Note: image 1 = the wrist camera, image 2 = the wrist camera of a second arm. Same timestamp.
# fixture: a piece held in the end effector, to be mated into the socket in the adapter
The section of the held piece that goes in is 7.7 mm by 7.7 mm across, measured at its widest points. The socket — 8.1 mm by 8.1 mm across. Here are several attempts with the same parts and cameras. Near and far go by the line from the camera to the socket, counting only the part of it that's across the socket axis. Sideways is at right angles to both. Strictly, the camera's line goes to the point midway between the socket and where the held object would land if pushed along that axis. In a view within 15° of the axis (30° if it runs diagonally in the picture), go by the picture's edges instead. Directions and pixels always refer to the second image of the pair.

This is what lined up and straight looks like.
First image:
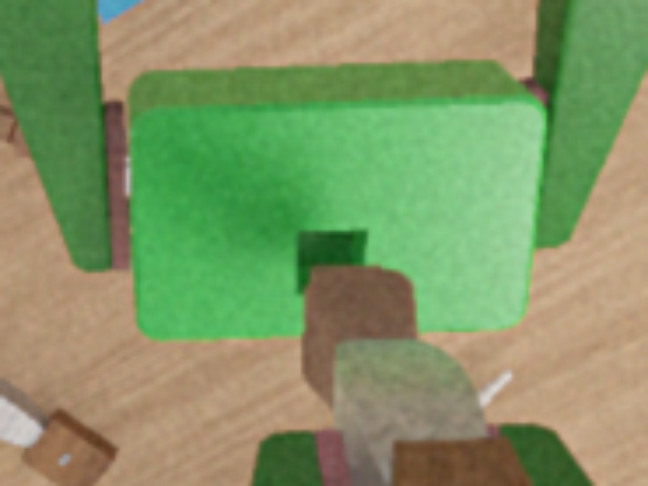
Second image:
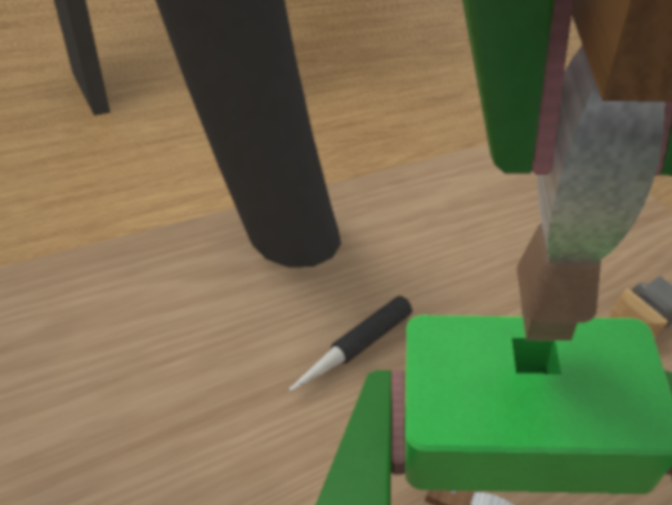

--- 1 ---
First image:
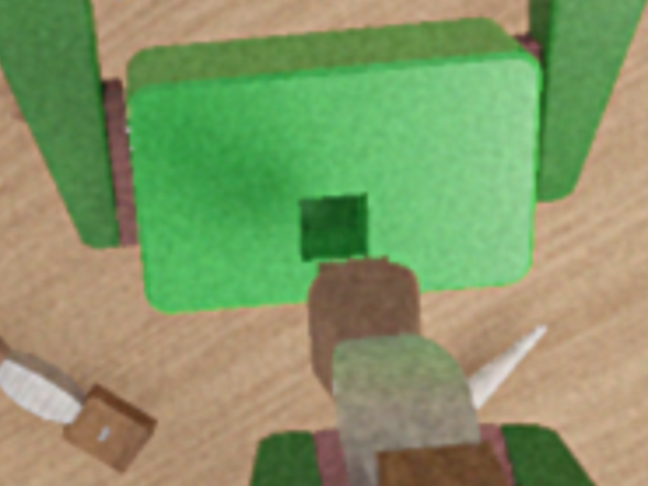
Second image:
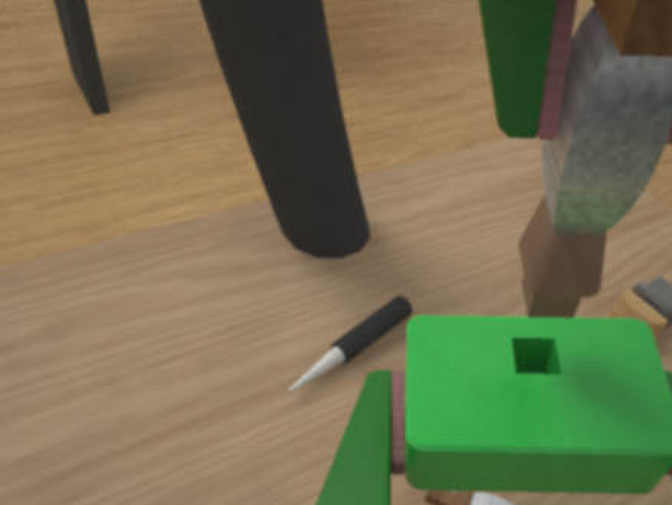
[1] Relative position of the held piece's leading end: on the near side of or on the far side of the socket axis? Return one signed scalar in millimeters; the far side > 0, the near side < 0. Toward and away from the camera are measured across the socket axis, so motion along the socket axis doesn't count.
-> 1.8
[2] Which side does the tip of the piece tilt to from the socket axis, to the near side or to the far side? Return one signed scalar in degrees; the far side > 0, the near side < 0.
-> -1
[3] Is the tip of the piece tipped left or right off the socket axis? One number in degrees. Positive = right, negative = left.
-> -1
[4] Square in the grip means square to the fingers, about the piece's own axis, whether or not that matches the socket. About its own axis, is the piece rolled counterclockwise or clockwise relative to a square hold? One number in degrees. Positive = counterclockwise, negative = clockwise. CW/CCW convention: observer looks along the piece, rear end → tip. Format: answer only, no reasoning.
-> 5
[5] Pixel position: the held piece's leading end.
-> (546, 301)
